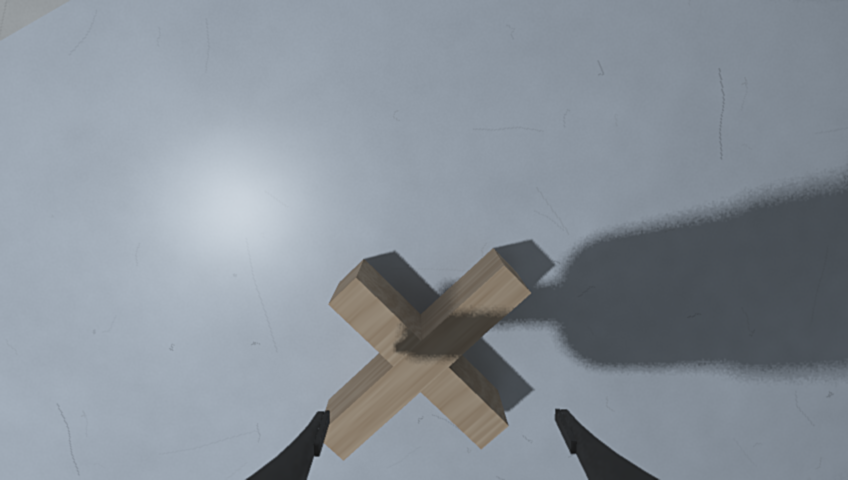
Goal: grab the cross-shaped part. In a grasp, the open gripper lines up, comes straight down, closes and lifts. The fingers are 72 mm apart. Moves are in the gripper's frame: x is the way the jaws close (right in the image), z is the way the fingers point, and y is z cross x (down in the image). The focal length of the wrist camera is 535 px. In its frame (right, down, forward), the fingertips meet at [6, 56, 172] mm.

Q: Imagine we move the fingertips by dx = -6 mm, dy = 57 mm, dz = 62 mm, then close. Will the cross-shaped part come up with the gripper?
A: No

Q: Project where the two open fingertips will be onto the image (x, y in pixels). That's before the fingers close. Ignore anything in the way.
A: [343, 458] and [501, 456]

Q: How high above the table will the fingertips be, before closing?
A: 18 mm
